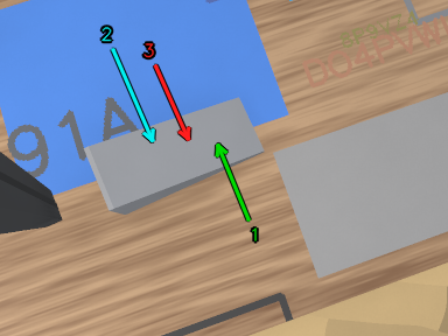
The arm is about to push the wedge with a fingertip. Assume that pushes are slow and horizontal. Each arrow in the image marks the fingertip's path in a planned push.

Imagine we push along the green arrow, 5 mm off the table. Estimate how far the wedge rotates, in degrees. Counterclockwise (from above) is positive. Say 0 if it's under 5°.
24
